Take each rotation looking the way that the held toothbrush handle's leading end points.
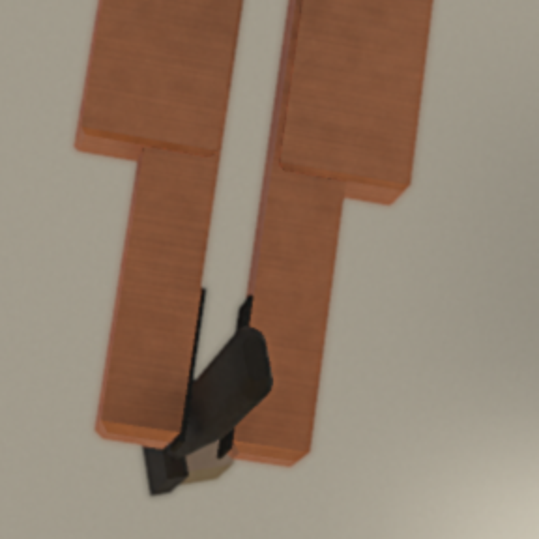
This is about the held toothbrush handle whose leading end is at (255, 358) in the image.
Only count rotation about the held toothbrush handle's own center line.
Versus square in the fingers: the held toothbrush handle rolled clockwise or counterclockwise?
clockwise
